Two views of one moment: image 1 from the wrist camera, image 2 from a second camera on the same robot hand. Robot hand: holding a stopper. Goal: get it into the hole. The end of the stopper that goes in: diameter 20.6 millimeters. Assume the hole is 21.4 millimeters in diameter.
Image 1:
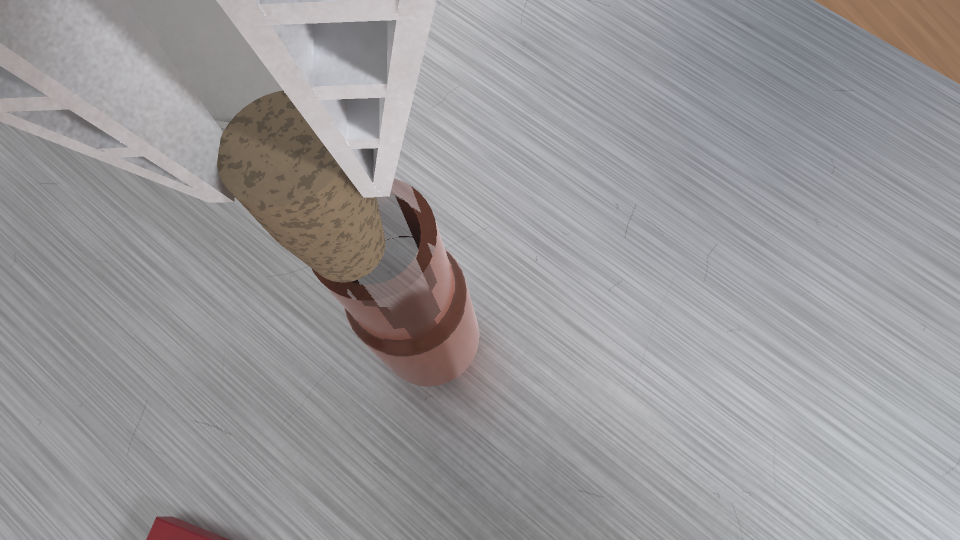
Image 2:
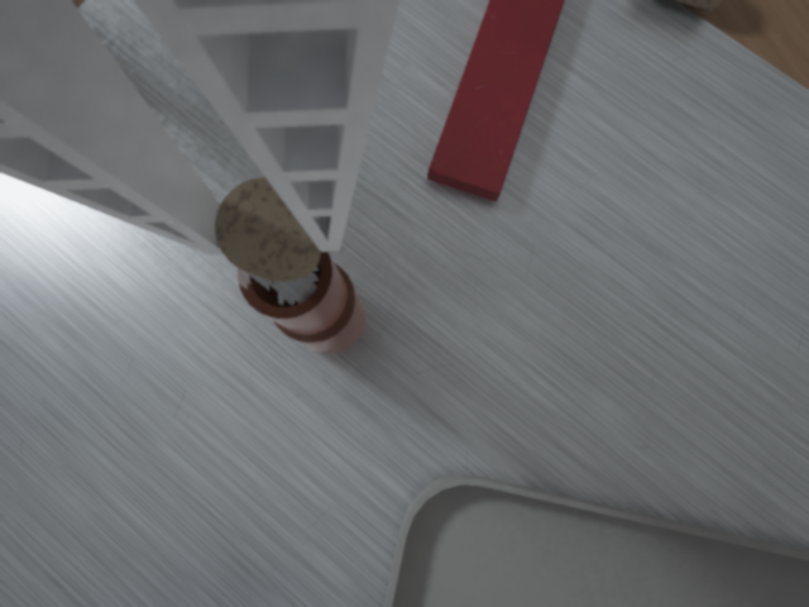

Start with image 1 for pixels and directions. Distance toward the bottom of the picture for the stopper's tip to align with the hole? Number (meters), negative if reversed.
-0.004

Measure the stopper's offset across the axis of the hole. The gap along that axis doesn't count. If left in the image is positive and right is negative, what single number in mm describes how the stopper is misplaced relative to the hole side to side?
+3 mm

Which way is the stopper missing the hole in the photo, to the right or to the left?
It's missing it to the left.

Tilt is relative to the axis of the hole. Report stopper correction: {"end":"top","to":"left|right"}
{"end":"top","to":"right"}

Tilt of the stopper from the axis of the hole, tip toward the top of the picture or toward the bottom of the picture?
down

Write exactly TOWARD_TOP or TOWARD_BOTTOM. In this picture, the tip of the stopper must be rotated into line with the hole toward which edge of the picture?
TOWARD_TOP

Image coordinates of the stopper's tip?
(347, 246)

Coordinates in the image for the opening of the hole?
(370, 236)

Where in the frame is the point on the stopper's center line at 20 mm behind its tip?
(316, 198)

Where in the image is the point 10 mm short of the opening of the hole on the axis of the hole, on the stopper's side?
(360, 219)

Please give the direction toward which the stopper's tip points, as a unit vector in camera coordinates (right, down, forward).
[0.11, 0.40, 0.91]

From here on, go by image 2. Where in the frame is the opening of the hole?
(284, 272)

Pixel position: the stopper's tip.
(292, 252)

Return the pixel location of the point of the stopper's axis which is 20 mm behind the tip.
(279, 240)

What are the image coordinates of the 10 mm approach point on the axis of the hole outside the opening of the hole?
(277, 263)

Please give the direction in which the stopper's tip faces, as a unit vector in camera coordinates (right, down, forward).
[-0.05, 0.06, 1.00]

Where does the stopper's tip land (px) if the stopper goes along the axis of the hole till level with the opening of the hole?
(296, 257)

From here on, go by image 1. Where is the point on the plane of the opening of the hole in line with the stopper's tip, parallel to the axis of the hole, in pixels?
(353, 255)
